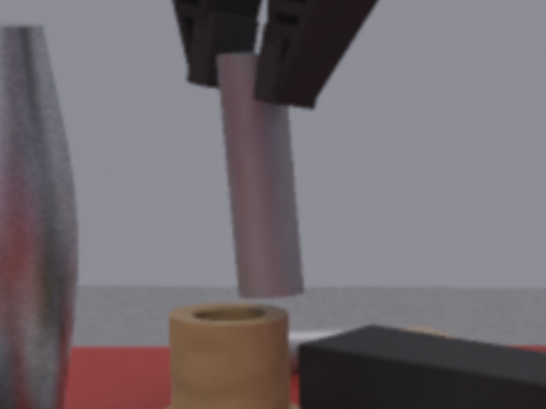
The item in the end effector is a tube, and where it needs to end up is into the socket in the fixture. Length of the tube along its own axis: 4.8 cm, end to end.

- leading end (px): (271, 294)
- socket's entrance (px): (228, 313)
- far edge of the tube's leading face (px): (271, 290)
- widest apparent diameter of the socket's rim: 70 px
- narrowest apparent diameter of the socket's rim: 13 px
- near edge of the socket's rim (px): (228, 320)
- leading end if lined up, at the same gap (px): (228, 296)
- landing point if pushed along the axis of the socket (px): (272, 311)
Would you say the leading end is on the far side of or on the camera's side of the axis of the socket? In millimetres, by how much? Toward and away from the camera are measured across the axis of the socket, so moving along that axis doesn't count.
Can't tell exactly from this view: somewhere between 3.0 mm to the camera's side and 8.0 mm to the far side. I'd look again from closer, or from another side.
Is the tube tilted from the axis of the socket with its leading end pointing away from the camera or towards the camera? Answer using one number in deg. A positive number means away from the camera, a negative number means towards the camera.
-3.7
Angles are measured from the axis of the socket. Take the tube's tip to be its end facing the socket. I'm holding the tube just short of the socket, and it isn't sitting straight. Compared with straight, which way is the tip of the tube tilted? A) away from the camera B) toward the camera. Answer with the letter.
B
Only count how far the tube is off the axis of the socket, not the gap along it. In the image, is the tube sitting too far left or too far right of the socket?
Right
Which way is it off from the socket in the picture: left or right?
Right
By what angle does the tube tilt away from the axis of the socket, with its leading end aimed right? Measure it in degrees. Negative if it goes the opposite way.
3.6
